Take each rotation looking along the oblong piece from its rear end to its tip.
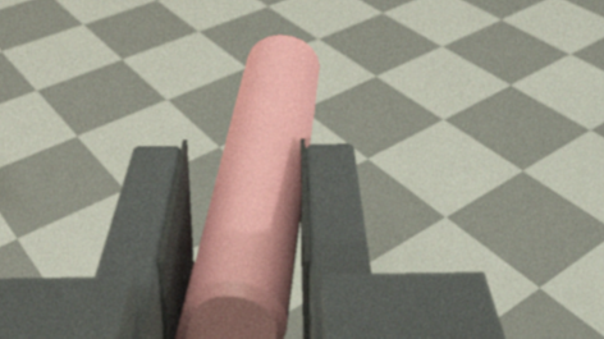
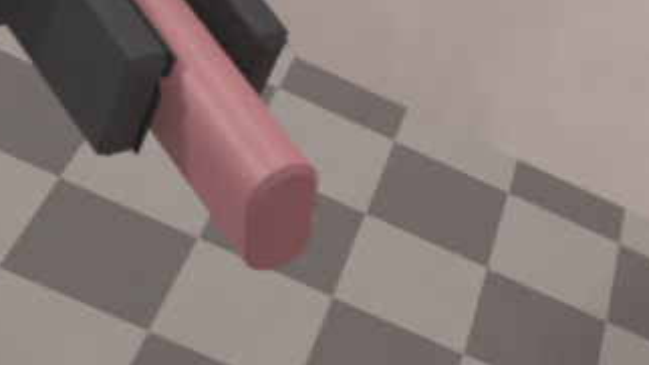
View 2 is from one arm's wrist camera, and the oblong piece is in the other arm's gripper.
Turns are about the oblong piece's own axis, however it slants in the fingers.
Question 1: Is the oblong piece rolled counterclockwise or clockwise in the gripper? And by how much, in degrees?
clockwise, 14°
